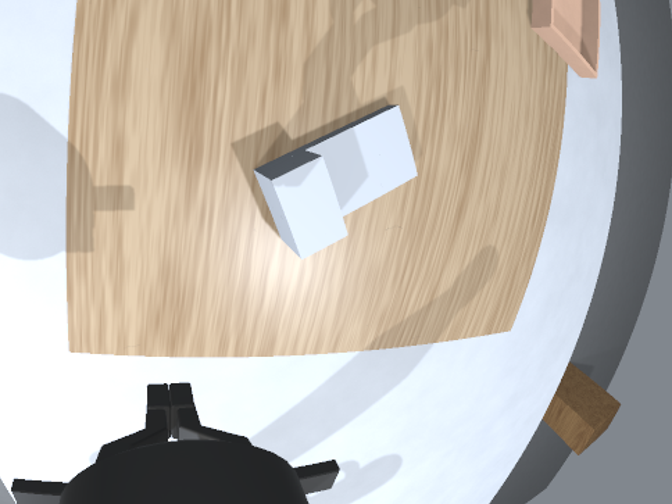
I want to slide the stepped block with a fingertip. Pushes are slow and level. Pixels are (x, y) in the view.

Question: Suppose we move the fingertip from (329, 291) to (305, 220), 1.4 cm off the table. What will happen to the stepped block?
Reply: It slides, and turns clockwise by about 20° (seen from above).
